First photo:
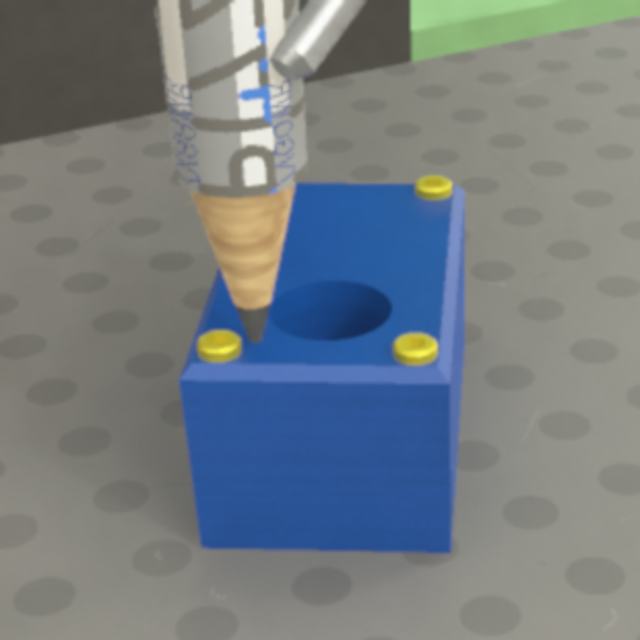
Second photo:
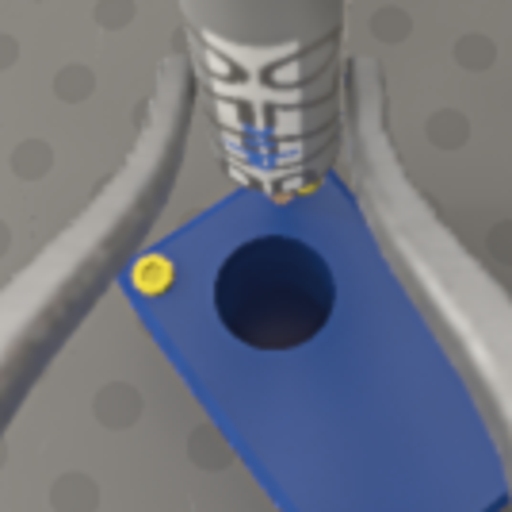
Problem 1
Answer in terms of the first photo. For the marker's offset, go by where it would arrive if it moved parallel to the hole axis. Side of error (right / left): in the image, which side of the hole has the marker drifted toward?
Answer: Left
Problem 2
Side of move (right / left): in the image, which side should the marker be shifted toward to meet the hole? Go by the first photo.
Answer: Right
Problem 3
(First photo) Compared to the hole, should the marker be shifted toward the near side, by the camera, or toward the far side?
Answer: Toward the far side, 10 mm.
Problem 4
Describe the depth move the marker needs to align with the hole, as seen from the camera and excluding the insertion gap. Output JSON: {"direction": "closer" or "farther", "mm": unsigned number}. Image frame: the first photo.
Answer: {"direction": "farther", "mm": 10}
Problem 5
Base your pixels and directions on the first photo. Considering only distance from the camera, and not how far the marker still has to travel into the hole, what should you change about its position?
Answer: Move it farther from the camera
